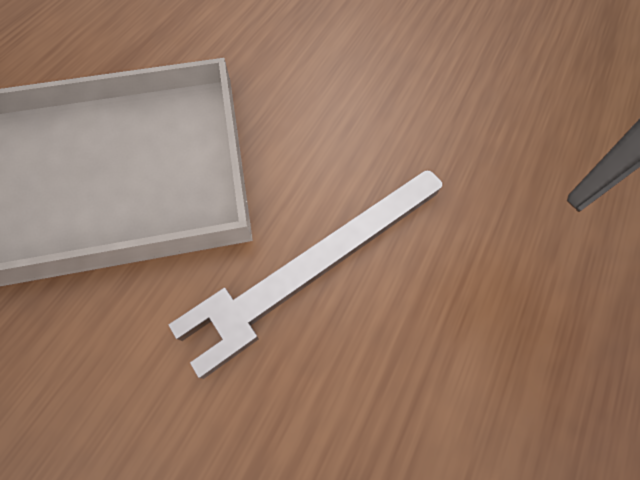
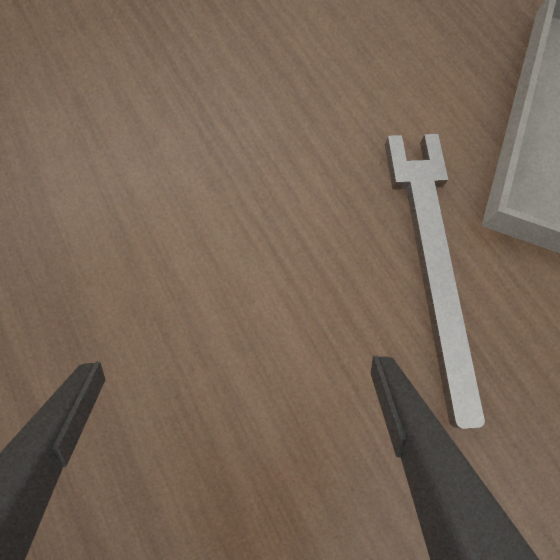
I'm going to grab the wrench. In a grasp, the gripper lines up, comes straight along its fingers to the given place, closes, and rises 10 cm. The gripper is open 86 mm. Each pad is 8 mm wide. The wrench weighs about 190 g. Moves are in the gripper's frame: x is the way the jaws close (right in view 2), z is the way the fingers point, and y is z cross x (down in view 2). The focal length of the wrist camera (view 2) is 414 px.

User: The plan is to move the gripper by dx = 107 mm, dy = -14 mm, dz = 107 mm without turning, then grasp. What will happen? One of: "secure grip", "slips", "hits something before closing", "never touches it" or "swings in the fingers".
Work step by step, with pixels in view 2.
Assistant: Open fingertips: (369, 204) and (528, 202)
Their height above the table: 29 mm
Way in: clear.
Between the pads: nothing. They close 23 mm to the side of it.
Answer: never touches it

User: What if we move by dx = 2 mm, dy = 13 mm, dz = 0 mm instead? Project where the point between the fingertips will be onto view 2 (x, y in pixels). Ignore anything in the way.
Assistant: (245, 395)

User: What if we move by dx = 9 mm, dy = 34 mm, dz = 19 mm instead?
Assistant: (268, 396)
